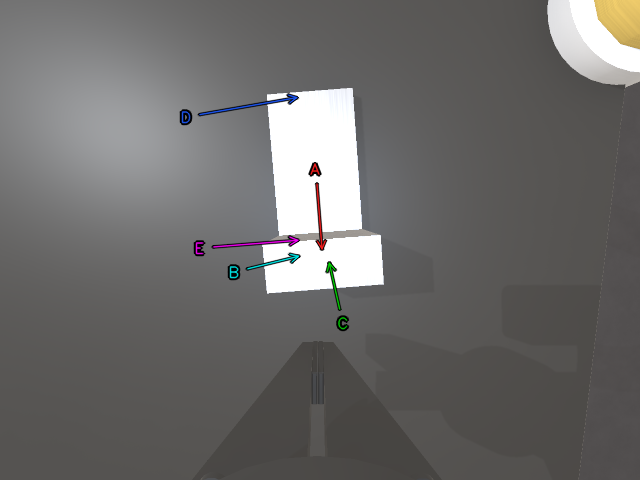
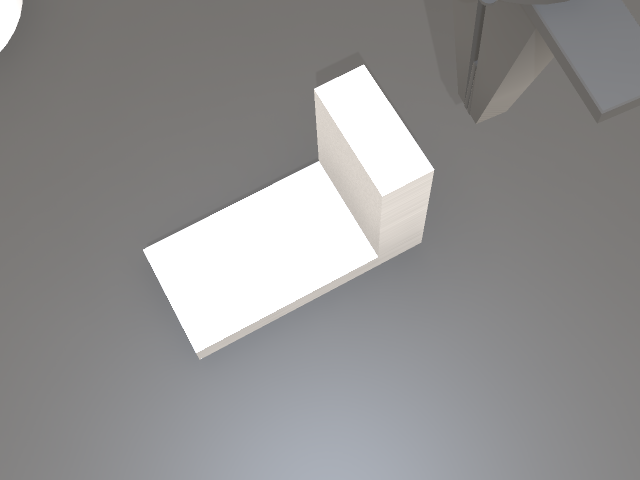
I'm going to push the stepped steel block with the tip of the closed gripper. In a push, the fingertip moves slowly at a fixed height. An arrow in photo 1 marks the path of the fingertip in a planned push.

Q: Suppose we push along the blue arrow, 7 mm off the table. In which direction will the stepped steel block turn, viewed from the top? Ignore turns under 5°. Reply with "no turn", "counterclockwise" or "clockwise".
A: clockwise
